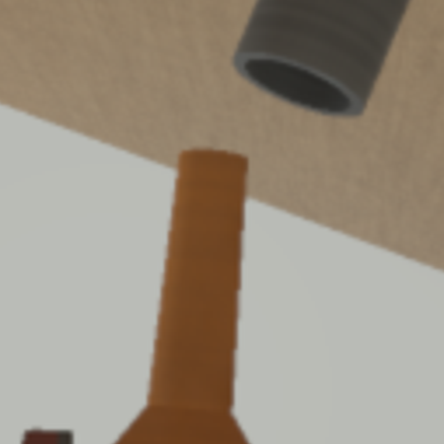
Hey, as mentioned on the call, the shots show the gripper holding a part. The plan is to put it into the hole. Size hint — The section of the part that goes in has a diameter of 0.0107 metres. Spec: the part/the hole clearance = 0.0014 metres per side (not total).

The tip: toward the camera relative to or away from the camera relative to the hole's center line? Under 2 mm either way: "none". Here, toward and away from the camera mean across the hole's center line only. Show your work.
Tip at (213, 156), hole at (297, 85)
Gap along the axis ≈ 10.1 mm
Pushed straight in, it lands at (244, 81)
Its miss has a component of 16.6 px away from the camera
Scale that way ≈ 2.4 px/mm
Offset = 16.6 / 2.4 = 6.9 mm
Answer: away

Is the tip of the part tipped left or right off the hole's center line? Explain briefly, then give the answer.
Tip at (213, 156)
30 mm back along its center line: (190, 399)
If it were straight, that would be at (118, 381)
The difference has a component of 73.2 px right
At about 8.19 px/mm, that's 73.2 / 8.19 = 8.9 mm
Its back end leans asin(8.9 / 30) = 17° that way, so its tip points left
Answer: left

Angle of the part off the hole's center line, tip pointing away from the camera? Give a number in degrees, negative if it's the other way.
-1
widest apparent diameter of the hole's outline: 114 px
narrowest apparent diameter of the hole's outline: 34 px
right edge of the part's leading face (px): (248, 159)
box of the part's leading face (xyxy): [179, 148, 248, 164]
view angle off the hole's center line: 73 deg
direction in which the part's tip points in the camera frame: [0.10, -1.00, 0.03]
